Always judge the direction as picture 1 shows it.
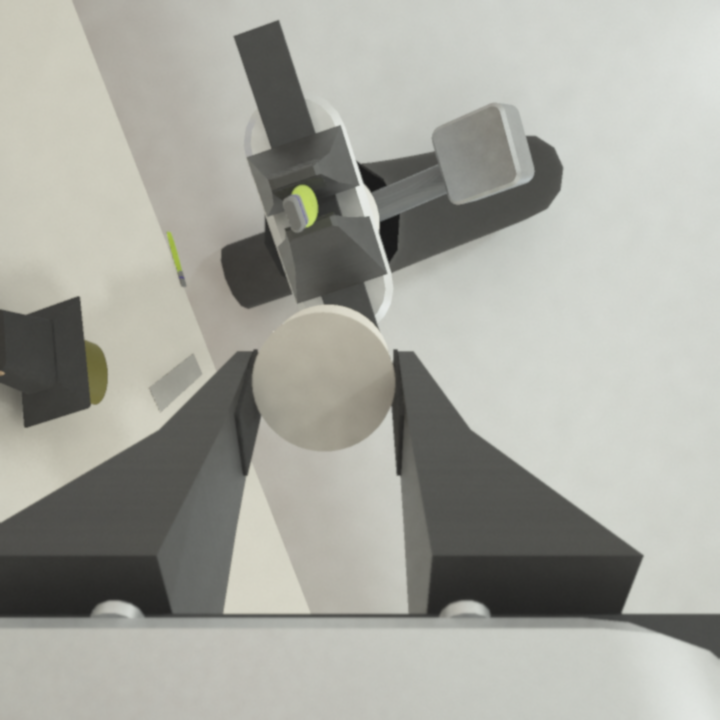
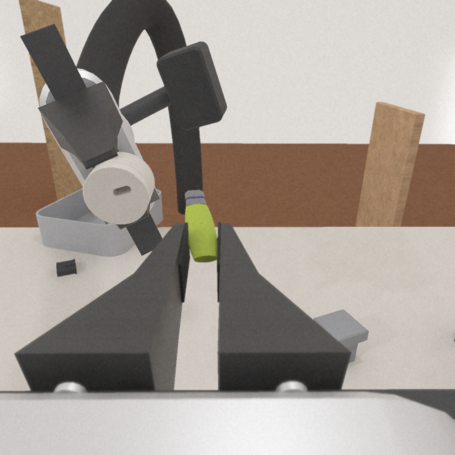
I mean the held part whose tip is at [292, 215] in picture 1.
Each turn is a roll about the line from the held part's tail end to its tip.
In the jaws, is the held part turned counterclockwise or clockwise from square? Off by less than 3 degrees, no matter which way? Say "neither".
neither
